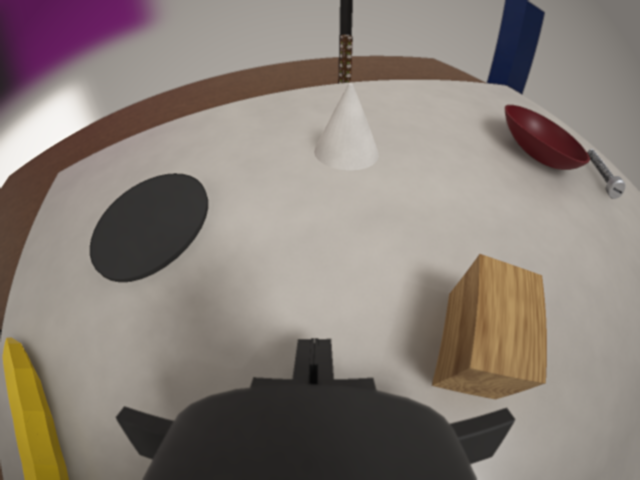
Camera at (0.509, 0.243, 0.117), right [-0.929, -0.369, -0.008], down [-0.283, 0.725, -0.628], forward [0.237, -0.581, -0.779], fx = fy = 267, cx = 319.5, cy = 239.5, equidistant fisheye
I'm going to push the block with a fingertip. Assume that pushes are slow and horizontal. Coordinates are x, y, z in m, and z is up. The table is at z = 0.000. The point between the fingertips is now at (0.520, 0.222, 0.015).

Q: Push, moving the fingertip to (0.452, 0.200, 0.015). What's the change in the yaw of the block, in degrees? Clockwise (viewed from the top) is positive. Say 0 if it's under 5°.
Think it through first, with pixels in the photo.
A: The push goes from (315, 360) to (484, 354).
In the photo, it goes mostly right.
The center of mass is at (492, 332). Projected to the push's height, it's at (488, 334).
The push's line passes below the center of mass.
Pushing right, below the center of mass, turns it counterclockwise.
Answer: -40
